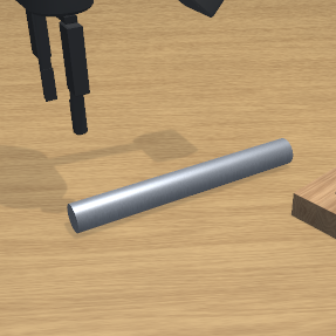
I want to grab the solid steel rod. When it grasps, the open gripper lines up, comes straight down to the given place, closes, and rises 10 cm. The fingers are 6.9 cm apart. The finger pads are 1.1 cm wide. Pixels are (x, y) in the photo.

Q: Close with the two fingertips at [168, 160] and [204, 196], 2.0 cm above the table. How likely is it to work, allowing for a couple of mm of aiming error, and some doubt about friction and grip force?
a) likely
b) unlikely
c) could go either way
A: b
